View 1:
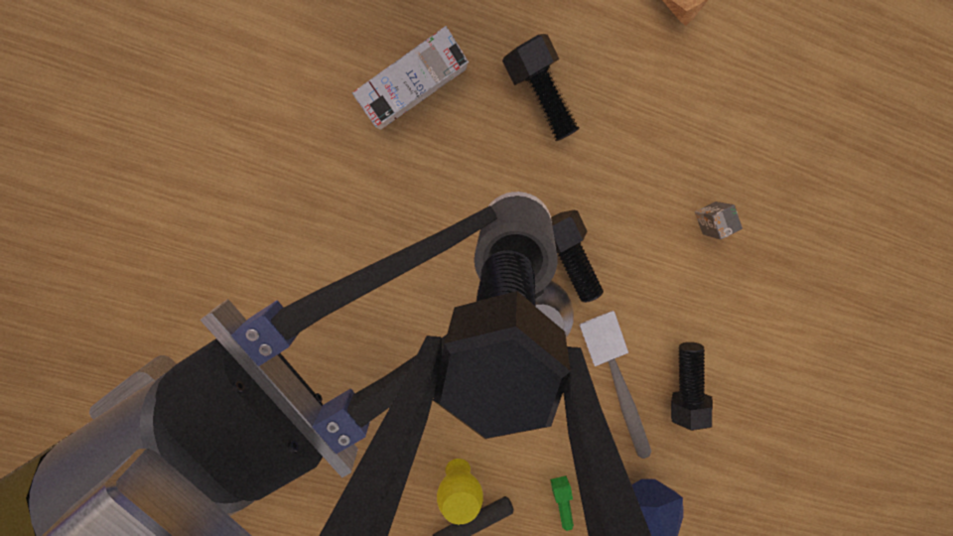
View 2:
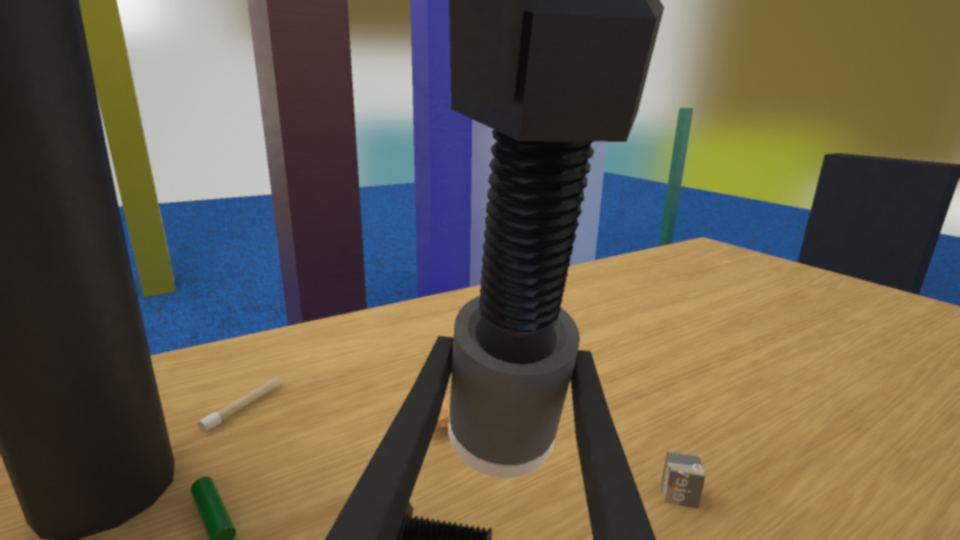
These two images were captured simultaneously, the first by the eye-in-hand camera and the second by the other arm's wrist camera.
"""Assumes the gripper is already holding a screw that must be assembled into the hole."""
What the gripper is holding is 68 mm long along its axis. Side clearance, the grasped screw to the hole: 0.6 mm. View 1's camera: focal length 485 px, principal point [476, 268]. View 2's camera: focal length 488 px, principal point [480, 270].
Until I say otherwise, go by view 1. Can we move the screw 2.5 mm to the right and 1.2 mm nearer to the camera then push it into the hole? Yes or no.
Yes. It's already straight, so go ahead.
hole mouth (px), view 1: [515, 261]
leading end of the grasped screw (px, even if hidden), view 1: [508, 273]
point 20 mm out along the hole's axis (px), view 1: [514, 285]
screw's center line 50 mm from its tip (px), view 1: [502, 349]
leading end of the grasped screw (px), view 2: [518, 311]
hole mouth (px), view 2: [517, 328]
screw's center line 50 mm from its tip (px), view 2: [548, 100]
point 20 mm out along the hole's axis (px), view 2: [526, 263]
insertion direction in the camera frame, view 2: [-0.07, 0.82, 0.57]
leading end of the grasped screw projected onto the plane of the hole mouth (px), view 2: [514, 335]
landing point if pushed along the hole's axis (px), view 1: [508, 264]

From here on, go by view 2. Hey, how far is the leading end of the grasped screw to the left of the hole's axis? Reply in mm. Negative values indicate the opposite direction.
0.3
